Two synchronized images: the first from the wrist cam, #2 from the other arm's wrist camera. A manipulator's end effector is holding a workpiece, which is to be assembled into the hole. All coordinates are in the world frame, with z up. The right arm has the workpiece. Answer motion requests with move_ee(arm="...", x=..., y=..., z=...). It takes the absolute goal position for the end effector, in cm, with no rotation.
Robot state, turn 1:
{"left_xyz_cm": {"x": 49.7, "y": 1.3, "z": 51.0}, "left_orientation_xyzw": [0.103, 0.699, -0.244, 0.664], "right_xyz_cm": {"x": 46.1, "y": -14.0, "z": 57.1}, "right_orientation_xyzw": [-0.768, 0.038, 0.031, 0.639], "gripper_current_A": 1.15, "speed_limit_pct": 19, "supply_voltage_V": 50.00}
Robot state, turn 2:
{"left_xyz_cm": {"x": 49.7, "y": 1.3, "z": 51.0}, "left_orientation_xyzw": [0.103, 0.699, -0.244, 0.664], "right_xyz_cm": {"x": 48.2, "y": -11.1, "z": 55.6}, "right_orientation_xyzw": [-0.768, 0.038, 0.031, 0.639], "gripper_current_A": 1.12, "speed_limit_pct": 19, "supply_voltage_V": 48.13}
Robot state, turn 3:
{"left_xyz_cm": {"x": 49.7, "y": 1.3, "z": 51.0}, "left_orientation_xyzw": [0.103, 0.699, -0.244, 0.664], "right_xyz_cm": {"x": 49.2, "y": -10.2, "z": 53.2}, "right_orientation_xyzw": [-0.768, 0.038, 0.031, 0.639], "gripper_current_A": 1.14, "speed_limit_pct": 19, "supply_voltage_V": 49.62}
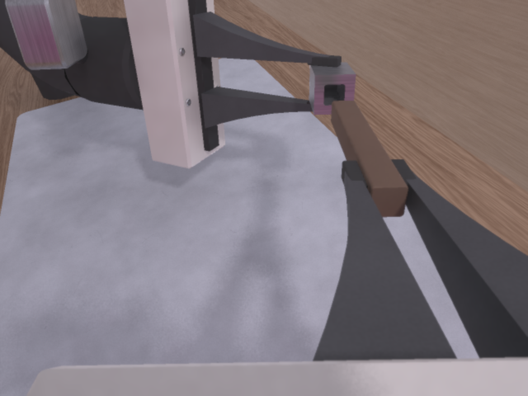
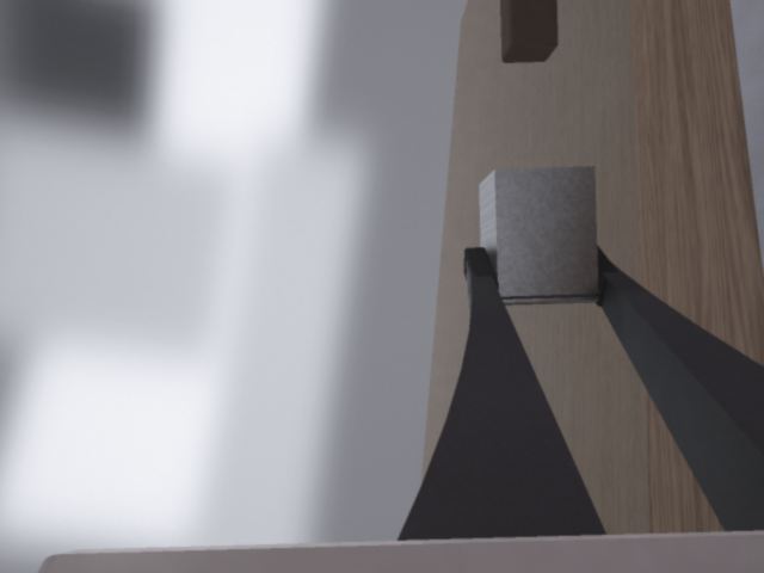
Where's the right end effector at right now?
{"x": 49.2, "y": -10.2, "z": 53.2}
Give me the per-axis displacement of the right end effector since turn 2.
{"x": 1.0, "y": 0.9, "z": -2.4}
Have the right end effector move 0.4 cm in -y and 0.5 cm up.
move_ee(arm="right", x=49.2, y=-10.6, z=53.7)
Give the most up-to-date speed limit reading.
19%
